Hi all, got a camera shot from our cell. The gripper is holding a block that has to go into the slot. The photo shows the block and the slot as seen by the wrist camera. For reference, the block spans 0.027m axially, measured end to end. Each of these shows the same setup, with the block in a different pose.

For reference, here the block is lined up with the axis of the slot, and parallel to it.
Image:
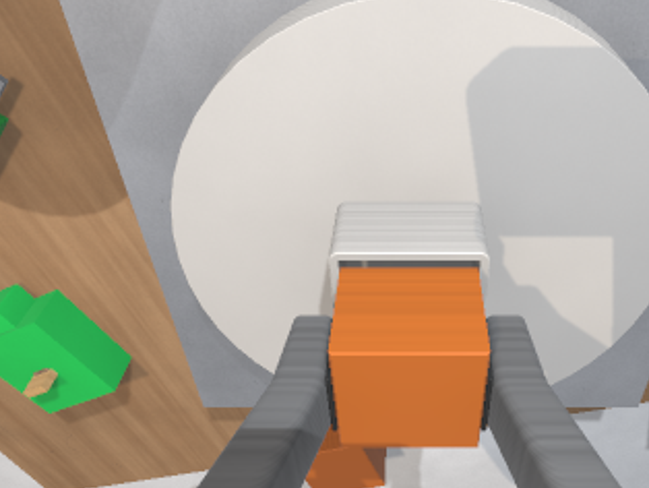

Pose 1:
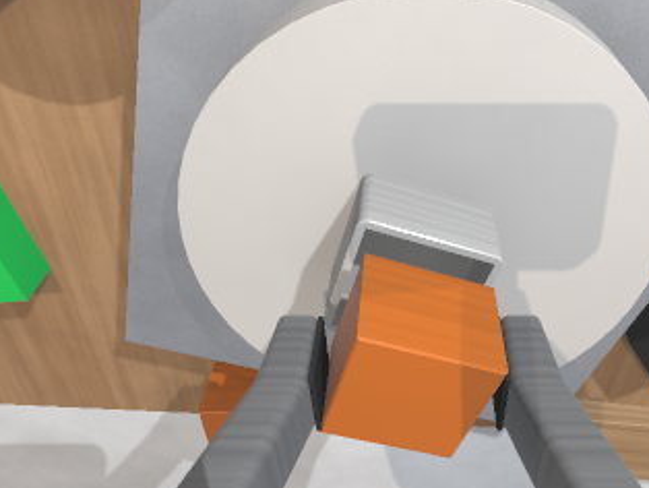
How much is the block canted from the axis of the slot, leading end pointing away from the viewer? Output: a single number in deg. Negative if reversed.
0

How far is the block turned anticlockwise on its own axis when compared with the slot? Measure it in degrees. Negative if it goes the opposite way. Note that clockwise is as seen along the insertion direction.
0

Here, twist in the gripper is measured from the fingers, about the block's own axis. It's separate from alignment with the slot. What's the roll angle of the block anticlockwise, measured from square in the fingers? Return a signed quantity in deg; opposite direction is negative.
-19
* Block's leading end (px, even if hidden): (408, 317)
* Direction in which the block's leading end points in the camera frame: [0.00, -0.65, 0.76]
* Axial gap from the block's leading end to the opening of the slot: 7.1 mm

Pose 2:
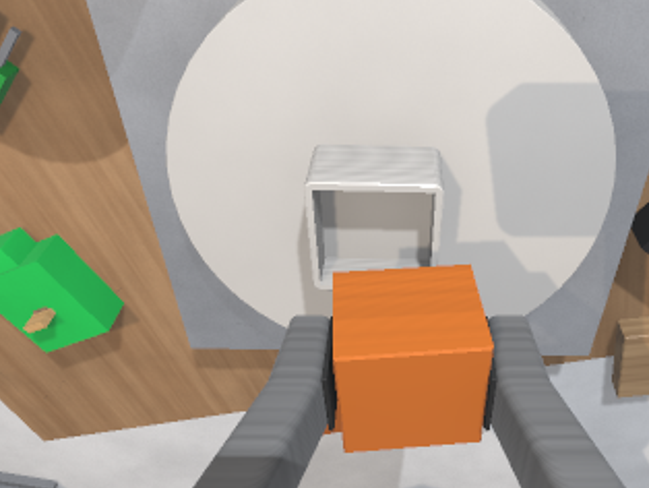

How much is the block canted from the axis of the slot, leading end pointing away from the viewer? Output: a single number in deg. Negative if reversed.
0

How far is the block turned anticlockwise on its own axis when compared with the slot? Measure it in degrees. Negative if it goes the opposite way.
+2

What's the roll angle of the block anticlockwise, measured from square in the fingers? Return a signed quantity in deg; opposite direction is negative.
0
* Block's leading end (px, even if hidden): (402, 317)
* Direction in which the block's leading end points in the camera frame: [-0.10, -0.65, 0.76]
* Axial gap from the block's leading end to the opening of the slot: 29.8 mm

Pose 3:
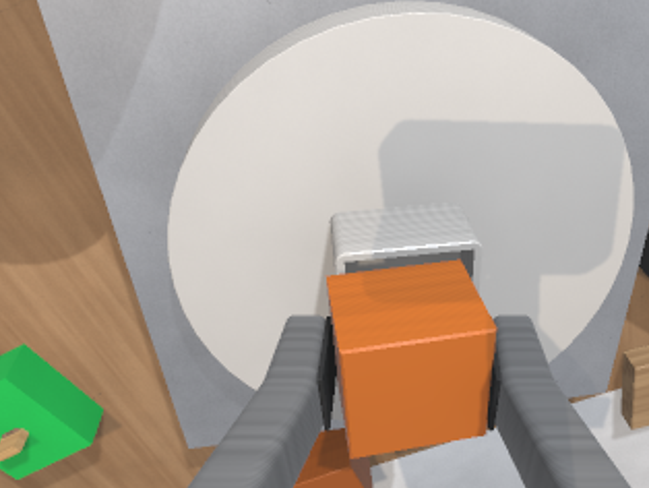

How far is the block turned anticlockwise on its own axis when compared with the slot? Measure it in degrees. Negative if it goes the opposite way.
0

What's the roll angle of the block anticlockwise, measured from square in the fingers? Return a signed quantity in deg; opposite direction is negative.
0
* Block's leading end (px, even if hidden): (395, 320)
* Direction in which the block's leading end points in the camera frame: [-0.21, -0.56, 0.80]
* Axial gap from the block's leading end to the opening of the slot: 9.6 mm

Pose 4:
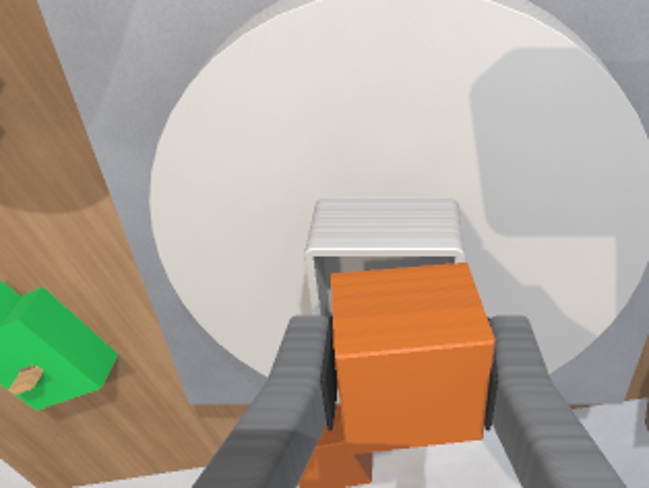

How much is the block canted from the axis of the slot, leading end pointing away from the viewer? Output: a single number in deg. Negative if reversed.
+2

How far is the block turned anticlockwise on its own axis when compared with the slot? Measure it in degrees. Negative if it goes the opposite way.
0

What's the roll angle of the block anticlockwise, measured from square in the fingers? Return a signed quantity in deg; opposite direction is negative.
0
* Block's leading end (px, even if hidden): (400, 318)
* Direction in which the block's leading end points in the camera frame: [-0.13, -0.62, 0.77]
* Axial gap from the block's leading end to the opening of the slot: 2.6 mm

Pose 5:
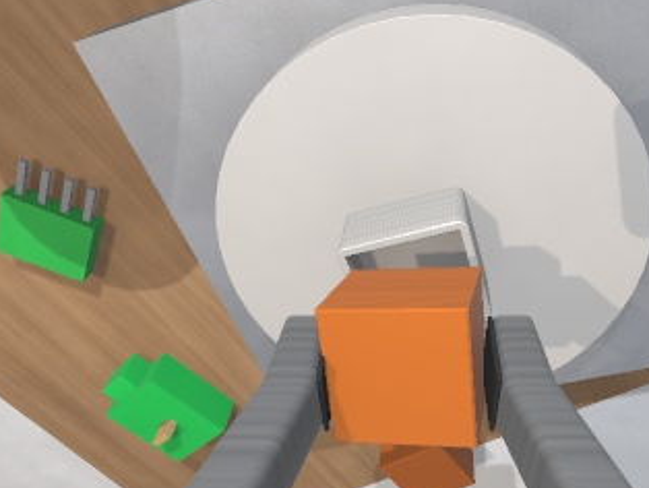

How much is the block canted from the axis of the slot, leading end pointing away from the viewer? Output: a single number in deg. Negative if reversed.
+14

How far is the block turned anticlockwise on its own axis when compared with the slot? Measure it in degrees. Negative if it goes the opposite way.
-9

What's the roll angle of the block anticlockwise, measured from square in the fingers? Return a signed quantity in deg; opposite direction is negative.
+5
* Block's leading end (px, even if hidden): (421, 328)
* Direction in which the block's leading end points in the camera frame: [0.20, -0.34, 0.92]
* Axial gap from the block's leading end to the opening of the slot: 24.1 mm
